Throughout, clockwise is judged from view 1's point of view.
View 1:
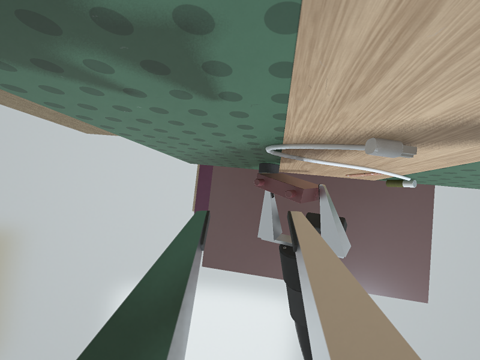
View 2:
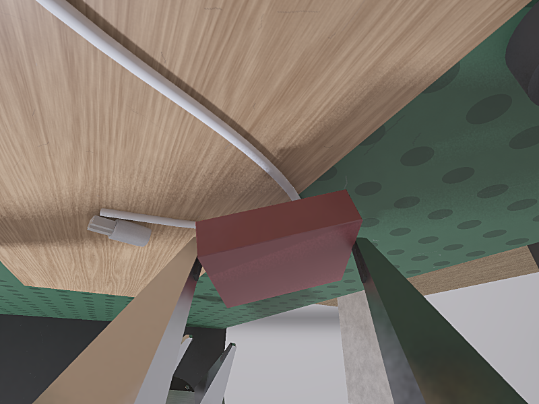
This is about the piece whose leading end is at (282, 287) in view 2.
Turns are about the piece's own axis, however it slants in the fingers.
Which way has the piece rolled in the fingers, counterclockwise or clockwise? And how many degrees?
Clockwise, 13.9°
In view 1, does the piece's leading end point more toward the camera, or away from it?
Toward
